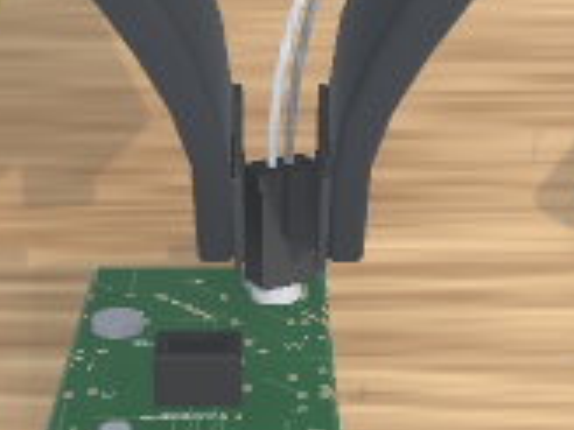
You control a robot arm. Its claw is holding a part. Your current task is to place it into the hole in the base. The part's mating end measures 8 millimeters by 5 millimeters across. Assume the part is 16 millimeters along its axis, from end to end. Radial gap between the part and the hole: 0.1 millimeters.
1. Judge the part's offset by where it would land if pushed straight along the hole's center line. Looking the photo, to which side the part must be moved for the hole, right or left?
Left
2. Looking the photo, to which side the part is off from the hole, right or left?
Right
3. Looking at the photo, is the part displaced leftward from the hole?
No
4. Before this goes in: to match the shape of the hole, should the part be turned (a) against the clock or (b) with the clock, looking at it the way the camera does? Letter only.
b
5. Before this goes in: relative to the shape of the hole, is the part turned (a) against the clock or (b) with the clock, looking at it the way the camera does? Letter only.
a
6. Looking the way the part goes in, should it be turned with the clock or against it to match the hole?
With it
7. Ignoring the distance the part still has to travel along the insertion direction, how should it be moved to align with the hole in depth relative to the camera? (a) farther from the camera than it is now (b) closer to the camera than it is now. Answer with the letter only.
b
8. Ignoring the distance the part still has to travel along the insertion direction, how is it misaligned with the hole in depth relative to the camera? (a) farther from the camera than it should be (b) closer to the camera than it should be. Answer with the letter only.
a
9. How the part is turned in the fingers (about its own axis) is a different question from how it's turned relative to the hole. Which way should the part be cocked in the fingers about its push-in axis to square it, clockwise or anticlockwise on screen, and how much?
clockwise, 29.8°
